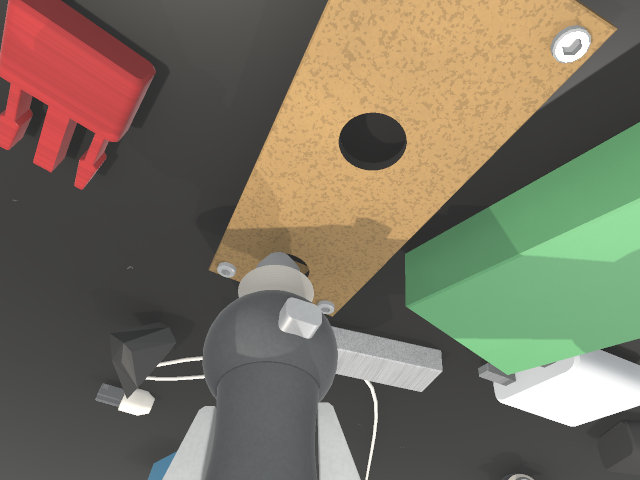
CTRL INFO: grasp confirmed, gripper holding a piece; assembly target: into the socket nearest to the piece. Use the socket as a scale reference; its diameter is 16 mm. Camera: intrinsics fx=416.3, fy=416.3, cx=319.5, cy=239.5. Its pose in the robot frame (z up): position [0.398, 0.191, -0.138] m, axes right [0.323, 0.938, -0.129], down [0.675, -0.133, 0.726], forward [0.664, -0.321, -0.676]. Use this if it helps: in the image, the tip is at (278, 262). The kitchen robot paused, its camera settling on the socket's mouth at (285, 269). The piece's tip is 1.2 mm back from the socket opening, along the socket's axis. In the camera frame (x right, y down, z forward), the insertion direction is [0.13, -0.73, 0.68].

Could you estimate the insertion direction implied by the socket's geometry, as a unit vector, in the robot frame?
[0.00, 0.00, -1.00]

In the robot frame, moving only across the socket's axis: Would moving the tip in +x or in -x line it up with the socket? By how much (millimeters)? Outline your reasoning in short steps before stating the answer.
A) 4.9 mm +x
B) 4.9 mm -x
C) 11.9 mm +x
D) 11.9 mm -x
Move right ≈ 2.7 mm, along [0.52, 0.85, 0.00]
Move away from the camera ≈ 4.1 mm, along [0.85, -0.52, 0.00]
x: 2.7 × 0.52 + 4.1 × 0.85 = 4.9 mm
=> A

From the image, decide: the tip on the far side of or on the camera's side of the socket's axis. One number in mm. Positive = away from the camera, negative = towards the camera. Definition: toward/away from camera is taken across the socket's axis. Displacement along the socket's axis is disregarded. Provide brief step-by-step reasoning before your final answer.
Tip at (278, 262), socket at (285, 269)
Gap along the axis ≈ 1.2 mm
Pushed straight in, it lands at (279, 259)
Its miss has a component of 7.7 px towards the camera
Scale that way ≈ 1.9 px/mm
Offset = 7.7 / 1.9 = 4.1 mm
=> -4.1

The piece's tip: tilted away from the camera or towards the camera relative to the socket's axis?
Away

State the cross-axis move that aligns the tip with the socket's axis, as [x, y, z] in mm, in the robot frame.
[4.9, 0.2, 0.0]

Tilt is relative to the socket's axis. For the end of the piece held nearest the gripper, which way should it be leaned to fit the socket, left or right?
left

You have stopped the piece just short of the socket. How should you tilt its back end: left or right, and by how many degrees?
Left, 7°

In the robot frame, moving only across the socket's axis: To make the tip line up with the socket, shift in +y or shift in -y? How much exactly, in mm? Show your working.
Move right ≈ 2.7 mm, along [0.52, 0.85, 0.00]
Move away from the camera ≈ 4.1 mm, along [0.85, -0.52, 0.00]
y: 2.7 × 0.85 + 4.1 × -0.52 = 0.2 mm
=> +y, 0.2 mm

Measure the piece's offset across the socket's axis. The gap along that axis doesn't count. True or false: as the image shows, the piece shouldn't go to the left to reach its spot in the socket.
True

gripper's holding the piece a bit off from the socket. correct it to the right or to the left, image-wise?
to the right
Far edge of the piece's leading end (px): (276, 272)
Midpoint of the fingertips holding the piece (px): (267, 408)
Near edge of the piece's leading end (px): (280, 252)
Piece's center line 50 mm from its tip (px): (267, 405)
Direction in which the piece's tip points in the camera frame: [-0.03, -0.60, 0.80]
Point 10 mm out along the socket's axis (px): (279, 293)
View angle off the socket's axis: 52°
